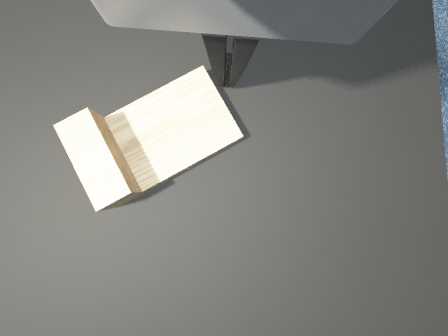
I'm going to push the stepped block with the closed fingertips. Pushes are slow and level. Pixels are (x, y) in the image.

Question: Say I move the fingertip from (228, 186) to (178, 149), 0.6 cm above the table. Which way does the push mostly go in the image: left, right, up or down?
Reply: left

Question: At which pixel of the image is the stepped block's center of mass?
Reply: (142, 143)

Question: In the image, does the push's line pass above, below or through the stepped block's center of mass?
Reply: Above it

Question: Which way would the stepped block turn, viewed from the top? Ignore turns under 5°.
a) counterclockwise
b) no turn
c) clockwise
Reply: a
